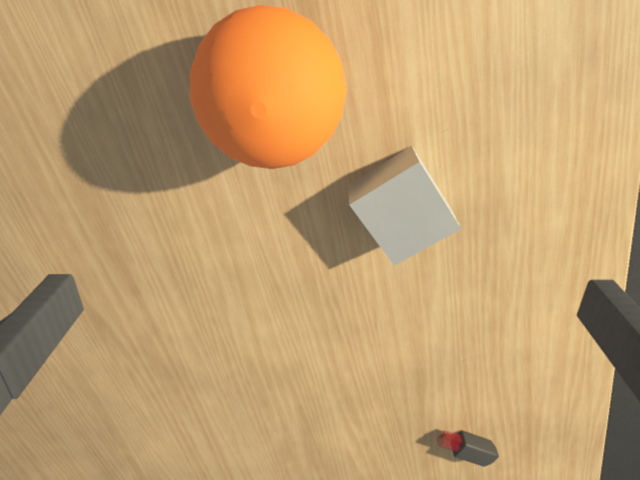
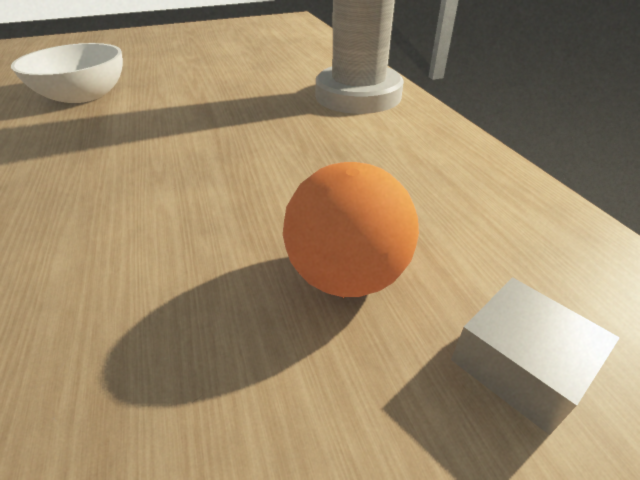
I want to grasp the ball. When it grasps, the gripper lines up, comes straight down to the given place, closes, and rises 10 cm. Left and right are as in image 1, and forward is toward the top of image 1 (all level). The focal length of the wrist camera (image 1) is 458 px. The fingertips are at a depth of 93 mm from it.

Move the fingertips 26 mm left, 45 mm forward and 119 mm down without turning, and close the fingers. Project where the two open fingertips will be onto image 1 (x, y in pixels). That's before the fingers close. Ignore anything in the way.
[128, 10] and [395, 10]

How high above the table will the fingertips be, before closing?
46 mm

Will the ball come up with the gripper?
No
